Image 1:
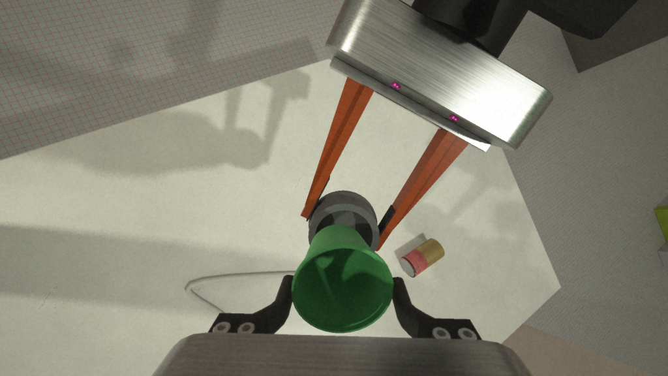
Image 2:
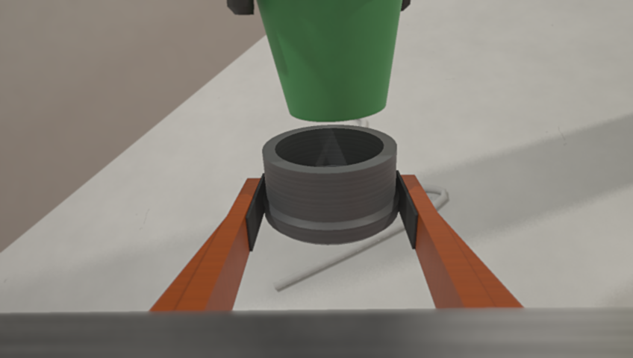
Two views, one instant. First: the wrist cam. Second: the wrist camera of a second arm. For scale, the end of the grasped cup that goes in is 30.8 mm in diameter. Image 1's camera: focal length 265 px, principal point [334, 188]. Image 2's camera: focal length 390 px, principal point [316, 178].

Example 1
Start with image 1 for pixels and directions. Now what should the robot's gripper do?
Swing the grasped cup's rear end 3° left, pivoting on its leading end. Shift the grasped cup 4 mm right. Then push it straight in.
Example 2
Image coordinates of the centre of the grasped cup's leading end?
[337, 249]
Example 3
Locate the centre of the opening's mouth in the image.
[343, 237]
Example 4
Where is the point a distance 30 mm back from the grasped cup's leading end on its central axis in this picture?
[341, 282]
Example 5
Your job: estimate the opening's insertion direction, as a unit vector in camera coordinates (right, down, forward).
[0.00, -0.28, 0.96]
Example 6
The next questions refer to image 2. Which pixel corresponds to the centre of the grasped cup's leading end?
[337, 106]
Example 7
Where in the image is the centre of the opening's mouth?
[329, 145]
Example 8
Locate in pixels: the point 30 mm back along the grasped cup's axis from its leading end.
[330, 3]
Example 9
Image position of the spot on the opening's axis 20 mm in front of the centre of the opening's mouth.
[327, 83]
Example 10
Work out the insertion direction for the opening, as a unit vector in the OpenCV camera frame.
[0.04, 0.90, 0.43]
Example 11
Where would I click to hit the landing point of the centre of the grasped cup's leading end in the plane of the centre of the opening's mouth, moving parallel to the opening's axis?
[337, 141]
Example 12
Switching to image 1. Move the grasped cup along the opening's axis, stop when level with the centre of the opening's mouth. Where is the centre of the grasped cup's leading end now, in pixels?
[337, 239]
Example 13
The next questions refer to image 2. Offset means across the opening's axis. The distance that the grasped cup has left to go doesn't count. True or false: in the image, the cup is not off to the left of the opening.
True
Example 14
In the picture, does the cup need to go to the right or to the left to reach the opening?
It needs to go to the left.
